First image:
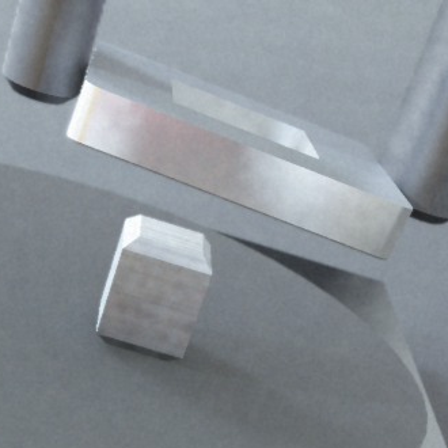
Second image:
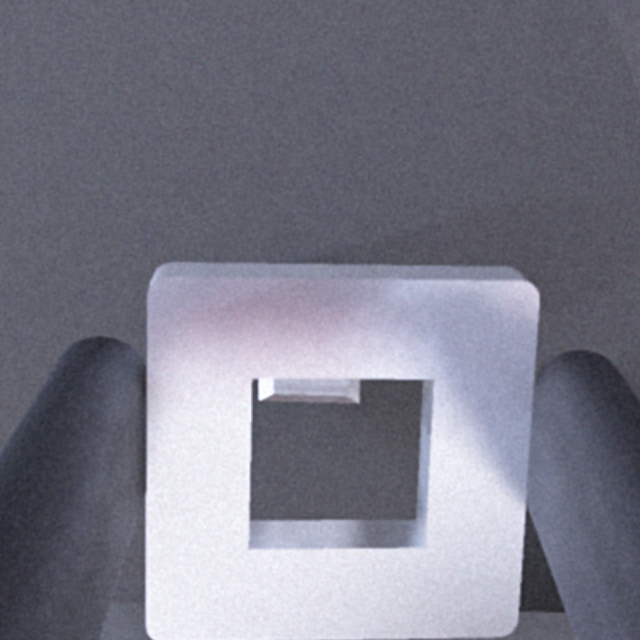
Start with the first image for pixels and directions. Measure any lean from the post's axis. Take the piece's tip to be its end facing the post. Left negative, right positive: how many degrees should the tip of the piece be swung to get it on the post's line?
3°
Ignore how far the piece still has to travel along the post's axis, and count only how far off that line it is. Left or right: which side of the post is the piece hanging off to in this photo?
right
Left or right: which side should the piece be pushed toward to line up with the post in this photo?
left
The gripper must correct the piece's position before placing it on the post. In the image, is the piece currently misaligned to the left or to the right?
To the right
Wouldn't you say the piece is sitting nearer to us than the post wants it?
Yes
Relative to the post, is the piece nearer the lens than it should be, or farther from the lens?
Nearer
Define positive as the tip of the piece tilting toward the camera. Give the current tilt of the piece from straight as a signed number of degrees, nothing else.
4
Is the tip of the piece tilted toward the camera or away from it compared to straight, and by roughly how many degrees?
Toward the camera, 4°
